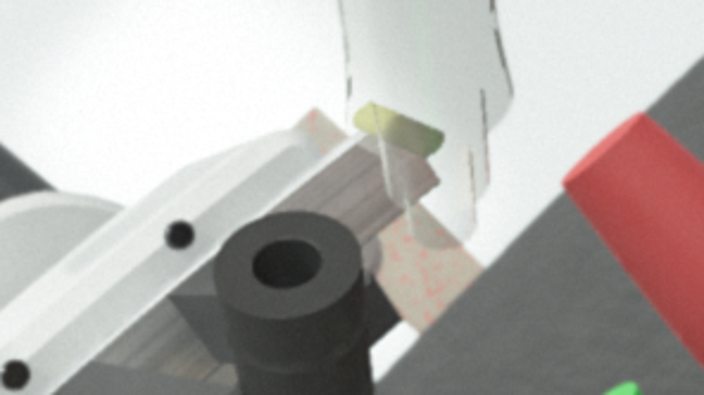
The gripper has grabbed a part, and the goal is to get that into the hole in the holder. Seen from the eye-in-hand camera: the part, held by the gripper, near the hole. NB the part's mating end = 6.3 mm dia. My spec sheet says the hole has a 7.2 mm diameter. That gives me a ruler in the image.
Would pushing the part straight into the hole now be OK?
Not yet. Tilt the part's rear end 4° to the right, pivoting on its tip. Move the part 15.5 mm to the left and 6.7 mm further from the camera. Then push it straight in.
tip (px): [443, 227]
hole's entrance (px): [286, 262]
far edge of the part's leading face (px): [440, 204]
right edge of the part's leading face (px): [477, 222]
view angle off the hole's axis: 44°
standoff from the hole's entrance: 9.5 mm
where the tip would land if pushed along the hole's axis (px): [445, 294]
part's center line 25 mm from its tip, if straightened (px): [439, 10]
